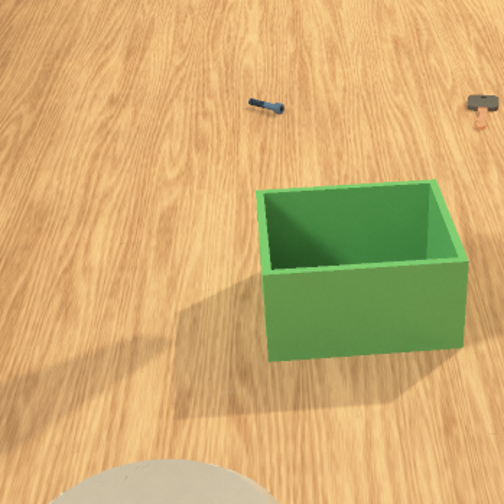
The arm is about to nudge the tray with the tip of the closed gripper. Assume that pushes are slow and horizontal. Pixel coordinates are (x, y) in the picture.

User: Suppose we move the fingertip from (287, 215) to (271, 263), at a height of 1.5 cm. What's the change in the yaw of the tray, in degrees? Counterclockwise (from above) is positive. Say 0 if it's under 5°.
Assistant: 27

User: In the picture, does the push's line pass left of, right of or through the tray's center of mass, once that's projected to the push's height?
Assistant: Left of it

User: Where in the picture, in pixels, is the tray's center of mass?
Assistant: (355, 275)

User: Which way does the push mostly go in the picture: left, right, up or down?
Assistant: down
